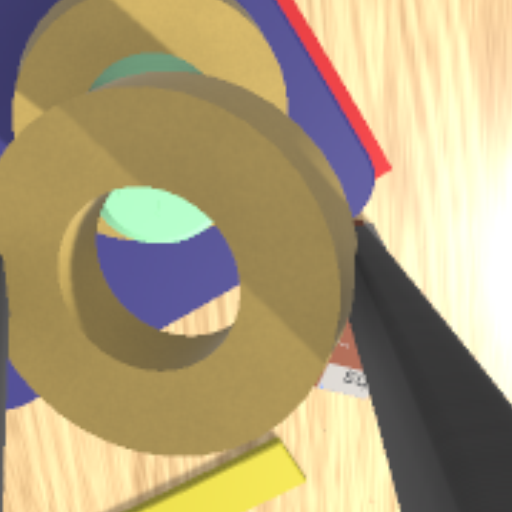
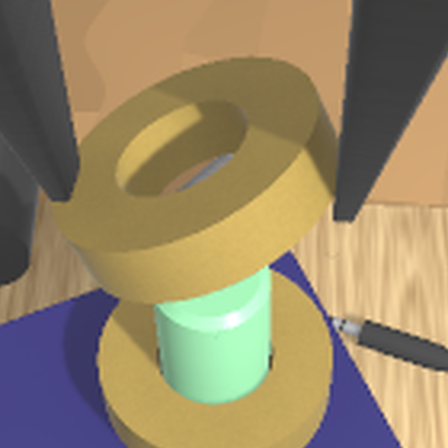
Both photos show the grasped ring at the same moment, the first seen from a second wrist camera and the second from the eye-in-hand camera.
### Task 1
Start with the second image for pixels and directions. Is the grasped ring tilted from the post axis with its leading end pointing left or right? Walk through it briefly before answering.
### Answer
Leading end at (210, 199)
10 mm back along its center line: (184, 153)
If it were straight, that would be at (208, 159)
The difference has a component of 24.0 px left
At about 6.47 px/mm, that's 24.0 / 6.47 = 3.7 mm
Its rear end leans asin(3.7 / 10) = 22° that way, so its leading end points right
=> right
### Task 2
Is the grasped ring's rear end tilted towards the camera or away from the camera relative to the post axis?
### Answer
away
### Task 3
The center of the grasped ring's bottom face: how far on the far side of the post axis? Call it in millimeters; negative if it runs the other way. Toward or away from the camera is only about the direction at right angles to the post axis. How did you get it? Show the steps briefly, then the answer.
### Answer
The second image: leading end at (210, 199), post at (210, 274)
The first image: leading end at (179, 251), post at (162, 183)
Let g be the gap along the axis, d the offset away from the second image's camera, and s the offset to the right in the second image
s ≈ 0.6 mm
In the second image it looks 12.1 mm out along the axis: 0.58 g + 0.82 d = 12.1
In the first image it looks 8.7 mm out along the axis: 0.41 g - 0.91 d - 0.05 s = 8.7
Solving: g = 21.0 mm, d = -0.1 mm
=> -0.1
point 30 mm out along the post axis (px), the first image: (180, 287)
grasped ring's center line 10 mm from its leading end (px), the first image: (150, 277)
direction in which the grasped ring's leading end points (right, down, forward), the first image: [0.43, -0.30, 0.85]
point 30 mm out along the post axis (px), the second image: (205, 163)
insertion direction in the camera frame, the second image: [-0.05, 0.48, 0.88]
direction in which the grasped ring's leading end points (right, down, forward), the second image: [0.35, 0.61, 0.71]
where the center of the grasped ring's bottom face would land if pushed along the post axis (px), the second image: (214, 275)
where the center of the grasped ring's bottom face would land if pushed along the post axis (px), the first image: (166, 182)
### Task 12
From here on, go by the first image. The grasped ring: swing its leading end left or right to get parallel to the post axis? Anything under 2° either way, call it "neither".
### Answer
left
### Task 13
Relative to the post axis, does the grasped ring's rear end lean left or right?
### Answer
left
